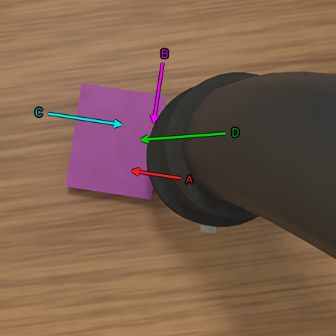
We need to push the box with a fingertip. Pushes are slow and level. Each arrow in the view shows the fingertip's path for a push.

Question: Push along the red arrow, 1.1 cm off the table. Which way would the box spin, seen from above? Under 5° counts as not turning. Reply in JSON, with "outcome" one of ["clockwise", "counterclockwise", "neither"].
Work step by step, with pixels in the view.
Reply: The push goes from [179, 178] to [132, 171].
In the view, it goes mostly left.
The center of mass is at [116, 142].
The push's line passes below the center of mass.
Pushing left, below the center of mass, turns it clockwise.
Answer: {"outcome": "clockwise"}
